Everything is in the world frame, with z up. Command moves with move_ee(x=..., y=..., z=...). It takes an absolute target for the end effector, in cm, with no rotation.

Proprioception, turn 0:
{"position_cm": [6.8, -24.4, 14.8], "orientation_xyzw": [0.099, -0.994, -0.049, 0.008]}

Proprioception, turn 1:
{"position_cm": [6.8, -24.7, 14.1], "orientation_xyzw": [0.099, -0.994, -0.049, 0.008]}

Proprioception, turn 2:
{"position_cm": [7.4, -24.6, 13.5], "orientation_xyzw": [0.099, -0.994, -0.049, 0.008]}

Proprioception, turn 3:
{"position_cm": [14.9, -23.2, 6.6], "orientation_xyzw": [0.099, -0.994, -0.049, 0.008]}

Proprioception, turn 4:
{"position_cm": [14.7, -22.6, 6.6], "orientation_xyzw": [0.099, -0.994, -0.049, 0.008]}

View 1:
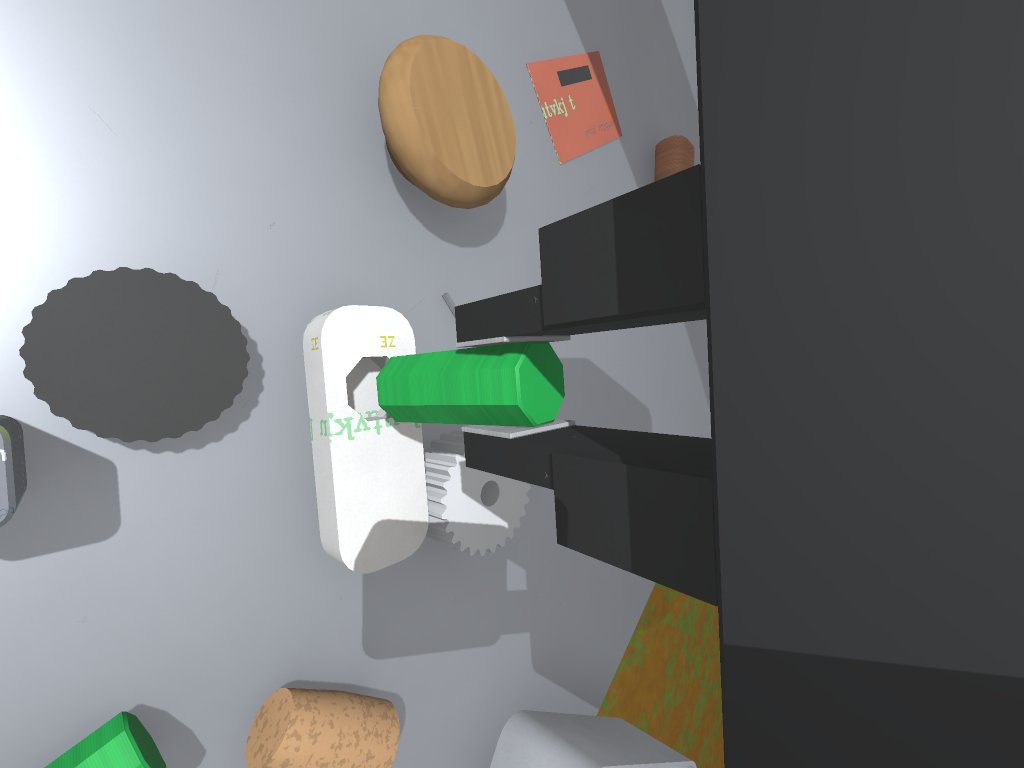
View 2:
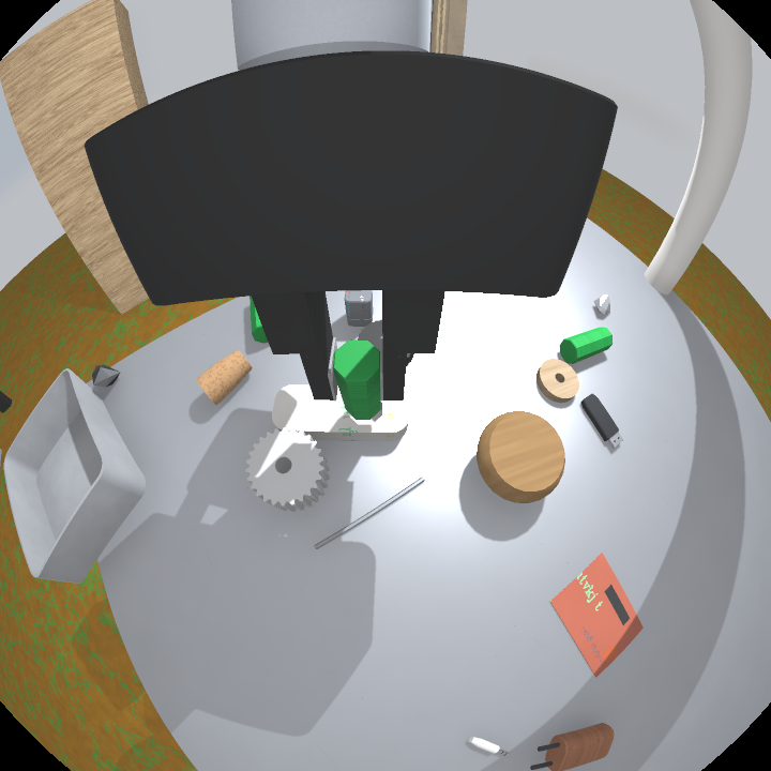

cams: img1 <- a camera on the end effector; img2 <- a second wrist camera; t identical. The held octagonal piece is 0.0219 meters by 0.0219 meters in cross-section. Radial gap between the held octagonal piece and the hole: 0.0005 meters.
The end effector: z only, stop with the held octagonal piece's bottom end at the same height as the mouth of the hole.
move_ee(x=14.7, y=-22.6, z=5.3)
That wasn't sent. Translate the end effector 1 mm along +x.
move_ee(x=14.8, y=-22.6, z=6.6)
